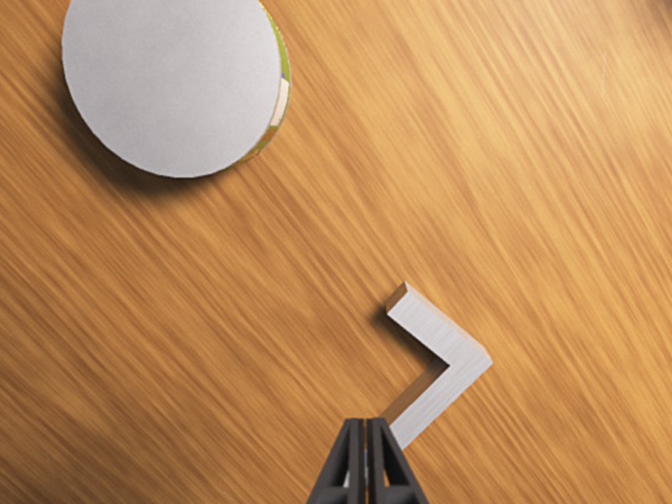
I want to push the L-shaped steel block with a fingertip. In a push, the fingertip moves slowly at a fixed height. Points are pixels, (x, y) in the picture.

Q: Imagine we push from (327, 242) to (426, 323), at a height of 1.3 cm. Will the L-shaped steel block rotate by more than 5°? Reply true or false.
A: true
